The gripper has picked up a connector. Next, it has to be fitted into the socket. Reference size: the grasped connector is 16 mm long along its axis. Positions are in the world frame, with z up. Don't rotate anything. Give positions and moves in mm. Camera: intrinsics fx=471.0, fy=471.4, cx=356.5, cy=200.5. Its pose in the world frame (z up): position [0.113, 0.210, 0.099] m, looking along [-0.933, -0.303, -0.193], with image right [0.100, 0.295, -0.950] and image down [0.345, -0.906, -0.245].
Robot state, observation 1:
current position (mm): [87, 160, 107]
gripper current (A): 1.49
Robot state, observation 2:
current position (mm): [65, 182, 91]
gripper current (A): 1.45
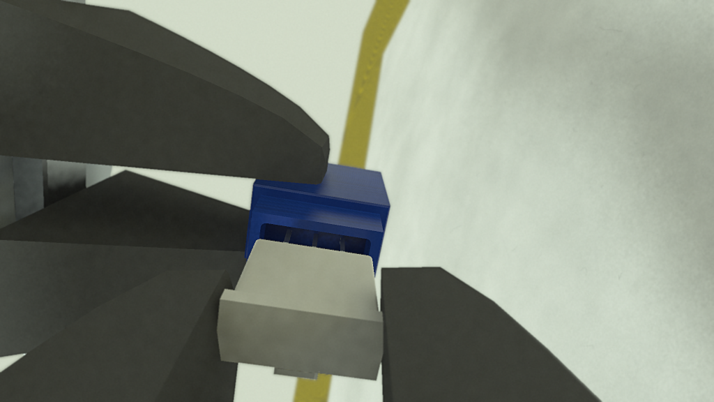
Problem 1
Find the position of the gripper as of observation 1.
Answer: [87, 160, 107]
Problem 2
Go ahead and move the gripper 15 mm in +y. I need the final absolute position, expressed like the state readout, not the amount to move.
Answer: [65, 197, 91]
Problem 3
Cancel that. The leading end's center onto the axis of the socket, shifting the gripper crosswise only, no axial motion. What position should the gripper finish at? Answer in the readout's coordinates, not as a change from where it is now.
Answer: [65, 182, 91]
